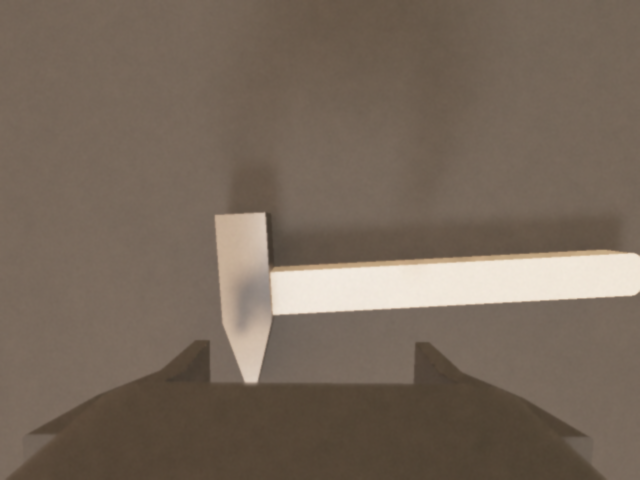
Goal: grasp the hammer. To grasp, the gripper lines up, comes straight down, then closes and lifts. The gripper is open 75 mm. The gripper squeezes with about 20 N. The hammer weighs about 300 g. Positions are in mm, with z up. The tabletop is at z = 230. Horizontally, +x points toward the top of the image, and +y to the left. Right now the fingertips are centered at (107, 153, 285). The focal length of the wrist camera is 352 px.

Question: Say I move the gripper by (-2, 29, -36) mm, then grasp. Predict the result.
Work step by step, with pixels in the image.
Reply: Open fingertips: (171, 339) and (331, 341)
Their height above the table: 18 mm
Way in: clear.
The fingers overlap it by 4 mm from their tips.
Width at the pads: 21 mm
Once gripped, the pads press on it about 10° from head-on.
Weight: about 300 g
Center of mass: (273, 285), 27 mm horizontally from the middle of where it's gripped
The pads can hold that.
Answer: It's held firmly, and lifts cleanly.
